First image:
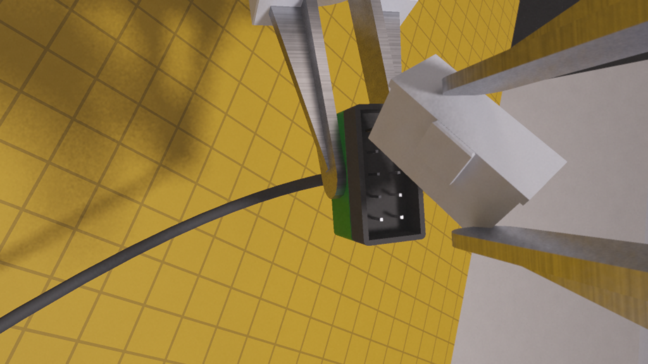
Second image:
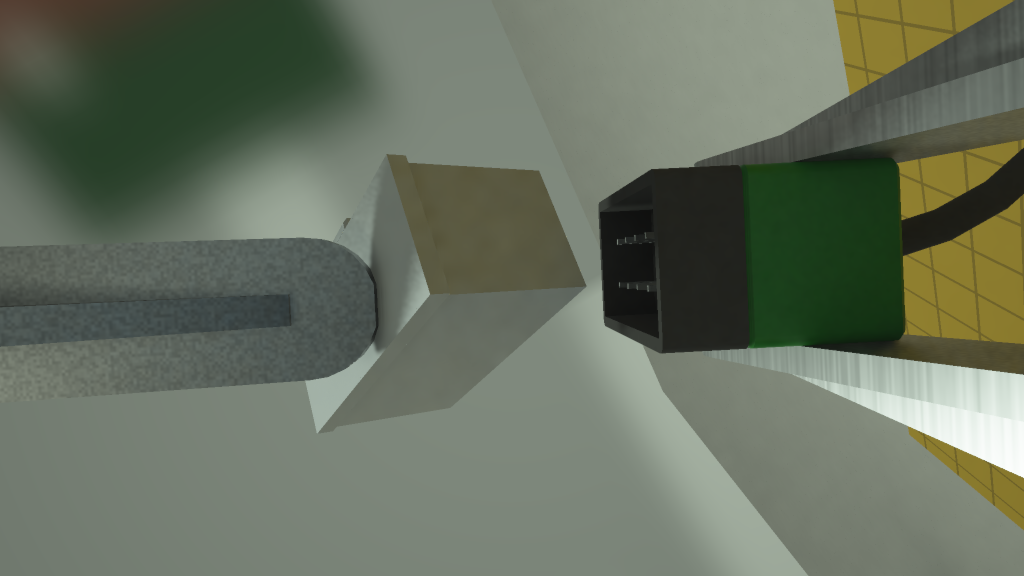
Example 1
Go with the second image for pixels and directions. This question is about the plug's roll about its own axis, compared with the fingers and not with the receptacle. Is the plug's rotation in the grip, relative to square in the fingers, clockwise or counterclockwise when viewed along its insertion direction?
Counterclockwise
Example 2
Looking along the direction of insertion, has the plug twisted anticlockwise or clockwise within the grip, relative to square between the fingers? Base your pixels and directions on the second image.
anticlockwise
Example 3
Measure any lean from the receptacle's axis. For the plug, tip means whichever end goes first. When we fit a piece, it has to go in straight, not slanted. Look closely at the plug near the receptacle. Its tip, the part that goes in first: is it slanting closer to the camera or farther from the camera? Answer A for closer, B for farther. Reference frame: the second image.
B
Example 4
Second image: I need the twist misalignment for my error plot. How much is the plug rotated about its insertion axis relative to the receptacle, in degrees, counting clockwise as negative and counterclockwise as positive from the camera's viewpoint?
29°
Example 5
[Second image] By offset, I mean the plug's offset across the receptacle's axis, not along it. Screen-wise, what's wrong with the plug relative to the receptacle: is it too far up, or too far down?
It's too far down on the screen.
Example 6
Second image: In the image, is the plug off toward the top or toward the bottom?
Bottom
